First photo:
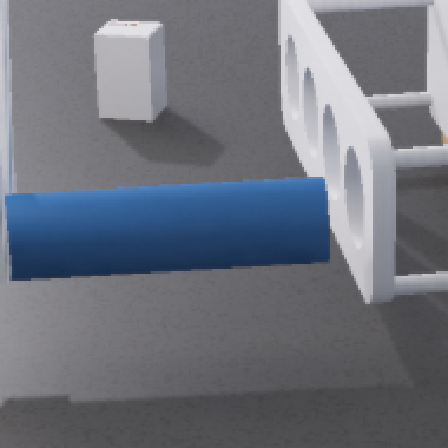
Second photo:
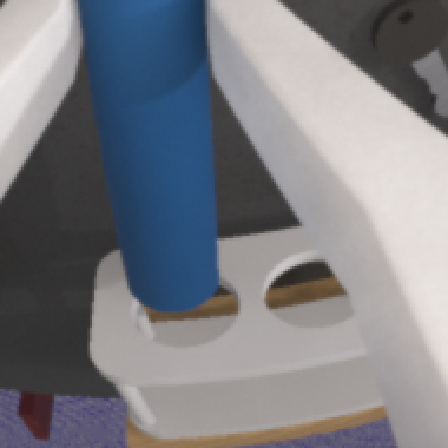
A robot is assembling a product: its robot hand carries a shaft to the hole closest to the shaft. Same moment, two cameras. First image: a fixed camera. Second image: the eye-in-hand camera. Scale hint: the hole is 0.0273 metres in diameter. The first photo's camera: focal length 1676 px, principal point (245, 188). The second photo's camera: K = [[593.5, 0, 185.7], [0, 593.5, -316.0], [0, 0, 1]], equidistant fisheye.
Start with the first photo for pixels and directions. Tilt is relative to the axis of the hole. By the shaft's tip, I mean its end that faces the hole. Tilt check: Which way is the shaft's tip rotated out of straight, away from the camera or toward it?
The tip is rotated 4° toward the camera.
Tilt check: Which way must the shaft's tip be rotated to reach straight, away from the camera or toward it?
The tip must be rotated 4° away from the camera.
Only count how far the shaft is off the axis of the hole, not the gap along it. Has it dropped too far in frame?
Yes
